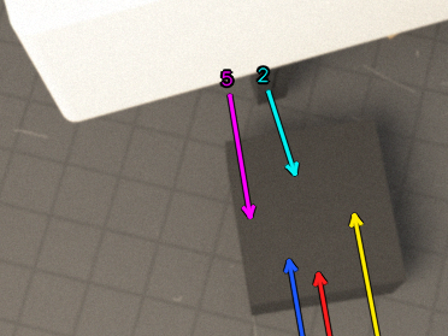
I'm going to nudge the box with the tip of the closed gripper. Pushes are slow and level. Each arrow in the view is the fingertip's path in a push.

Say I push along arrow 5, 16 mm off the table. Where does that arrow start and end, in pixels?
From (229, 95) to (250, 216)

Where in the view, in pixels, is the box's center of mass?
(311, 219)

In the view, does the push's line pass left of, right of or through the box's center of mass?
Left of it

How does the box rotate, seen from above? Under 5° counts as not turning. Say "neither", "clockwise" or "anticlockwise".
anticlockwise
